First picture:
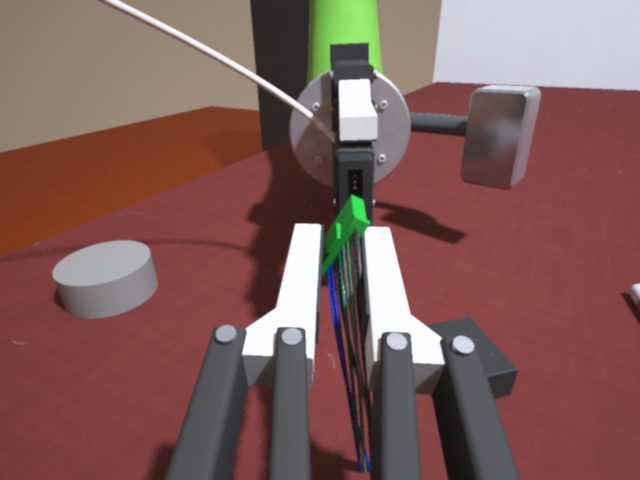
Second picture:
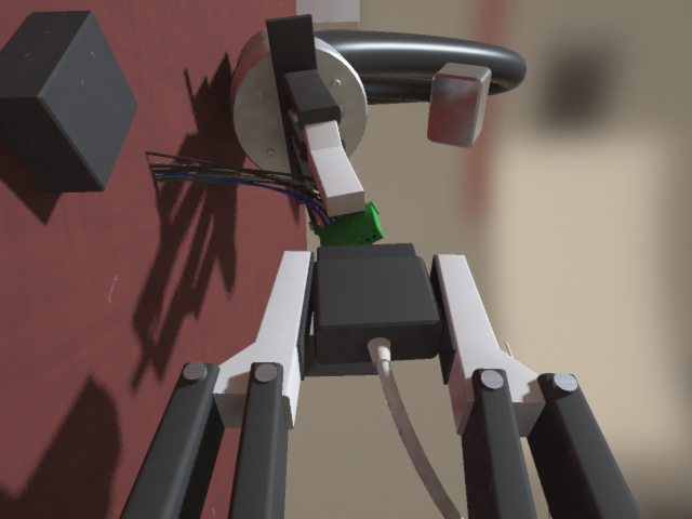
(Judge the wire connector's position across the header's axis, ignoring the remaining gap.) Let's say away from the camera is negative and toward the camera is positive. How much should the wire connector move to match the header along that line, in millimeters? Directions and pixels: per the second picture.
+5 mm

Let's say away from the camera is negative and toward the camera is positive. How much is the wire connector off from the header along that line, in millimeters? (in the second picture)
-5 mm

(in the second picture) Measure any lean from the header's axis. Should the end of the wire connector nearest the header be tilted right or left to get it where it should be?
left

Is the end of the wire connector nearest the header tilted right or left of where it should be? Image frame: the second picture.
right

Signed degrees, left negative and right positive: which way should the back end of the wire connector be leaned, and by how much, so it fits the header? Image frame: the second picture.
+2°

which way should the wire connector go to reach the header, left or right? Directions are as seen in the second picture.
right
